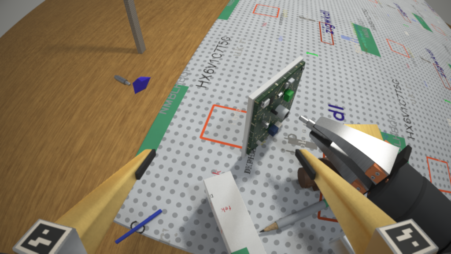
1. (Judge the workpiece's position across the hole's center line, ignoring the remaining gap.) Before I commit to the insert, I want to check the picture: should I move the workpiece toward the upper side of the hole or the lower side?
Move it toward the lower side in the picture.

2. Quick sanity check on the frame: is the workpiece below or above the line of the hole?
Above

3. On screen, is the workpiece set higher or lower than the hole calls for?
higher
